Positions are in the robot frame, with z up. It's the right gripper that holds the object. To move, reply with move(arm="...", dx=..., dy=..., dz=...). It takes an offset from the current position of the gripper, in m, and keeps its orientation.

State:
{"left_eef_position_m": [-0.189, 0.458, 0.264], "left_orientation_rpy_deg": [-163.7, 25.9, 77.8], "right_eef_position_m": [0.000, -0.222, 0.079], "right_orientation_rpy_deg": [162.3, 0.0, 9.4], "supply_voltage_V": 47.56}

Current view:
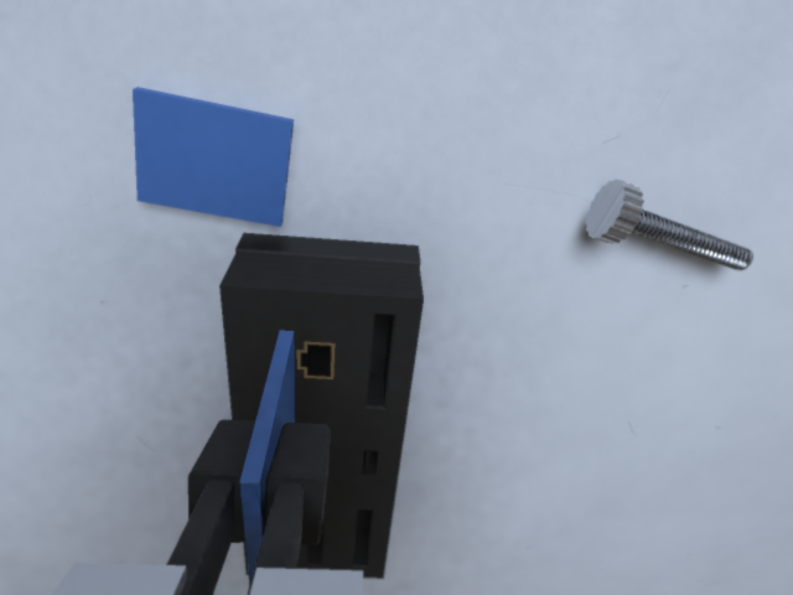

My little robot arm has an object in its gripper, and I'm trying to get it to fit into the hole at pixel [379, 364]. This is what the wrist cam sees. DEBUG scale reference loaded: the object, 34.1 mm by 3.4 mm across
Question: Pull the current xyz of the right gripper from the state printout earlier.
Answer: [0.000, -0.222, 0.079]
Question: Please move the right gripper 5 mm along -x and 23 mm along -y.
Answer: move(arm="right", dx=-0.005, dy=-0.023, dz=0.000)
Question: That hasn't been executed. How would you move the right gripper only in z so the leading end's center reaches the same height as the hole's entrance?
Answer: move(arm="right", dx=0.000, dy=0.000, dz=-0.022)
